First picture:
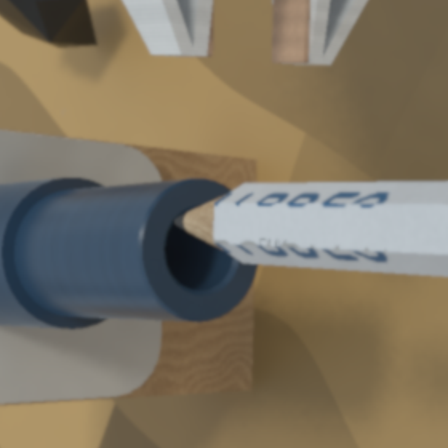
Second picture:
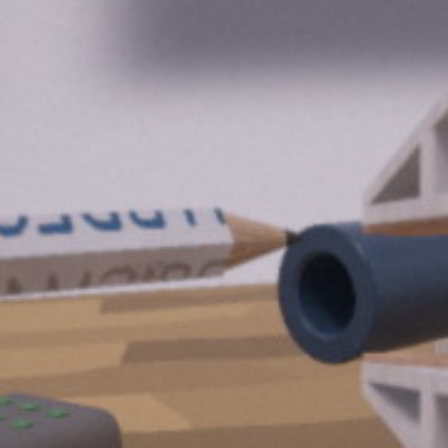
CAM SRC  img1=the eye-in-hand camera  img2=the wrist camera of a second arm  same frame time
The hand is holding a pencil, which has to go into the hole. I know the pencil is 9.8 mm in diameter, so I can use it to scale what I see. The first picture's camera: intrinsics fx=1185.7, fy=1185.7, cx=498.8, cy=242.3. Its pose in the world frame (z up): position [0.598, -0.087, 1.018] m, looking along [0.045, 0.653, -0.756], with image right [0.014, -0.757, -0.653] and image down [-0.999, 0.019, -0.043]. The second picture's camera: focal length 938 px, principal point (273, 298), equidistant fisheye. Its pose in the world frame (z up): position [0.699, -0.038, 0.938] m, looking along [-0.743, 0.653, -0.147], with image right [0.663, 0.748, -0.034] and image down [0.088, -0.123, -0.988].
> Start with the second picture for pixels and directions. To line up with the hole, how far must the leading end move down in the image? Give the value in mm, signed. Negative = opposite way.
8

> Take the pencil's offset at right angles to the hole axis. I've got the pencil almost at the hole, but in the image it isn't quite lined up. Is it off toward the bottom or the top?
top

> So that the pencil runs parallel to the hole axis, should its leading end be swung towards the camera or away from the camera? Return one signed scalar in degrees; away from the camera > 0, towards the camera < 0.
2

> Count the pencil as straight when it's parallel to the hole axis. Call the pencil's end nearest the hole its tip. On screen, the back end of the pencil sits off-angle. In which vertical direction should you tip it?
Down

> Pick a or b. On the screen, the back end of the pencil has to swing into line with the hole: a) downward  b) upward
a

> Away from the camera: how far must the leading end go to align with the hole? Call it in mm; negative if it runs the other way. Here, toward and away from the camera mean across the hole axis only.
5

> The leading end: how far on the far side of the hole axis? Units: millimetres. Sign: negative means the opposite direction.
-5

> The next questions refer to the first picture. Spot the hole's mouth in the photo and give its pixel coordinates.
(203, 250)

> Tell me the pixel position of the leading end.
(177, 221)

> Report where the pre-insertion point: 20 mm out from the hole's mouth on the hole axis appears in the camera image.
(293, 247)

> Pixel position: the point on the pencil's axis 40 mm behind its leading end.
(378, 227)

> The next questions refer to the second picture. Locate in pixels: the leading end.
(300, 237)

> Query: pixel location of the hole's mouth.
(322, 295)

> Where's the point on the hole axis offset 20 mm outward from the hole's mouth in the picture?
(212, 313)

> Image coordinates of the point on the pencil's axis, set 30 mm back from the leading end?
(102, 249)

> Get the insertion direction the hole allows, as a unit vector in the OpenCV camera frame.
[0.75, -0.12, 0.65]

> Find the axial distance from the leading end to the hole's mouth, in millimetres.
7 mm

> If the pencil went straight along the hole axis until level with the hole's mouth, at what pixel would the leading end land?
(337, 233)

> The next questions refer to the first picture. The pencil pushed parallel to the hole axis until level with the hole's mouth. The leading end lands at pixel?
(147, 223)
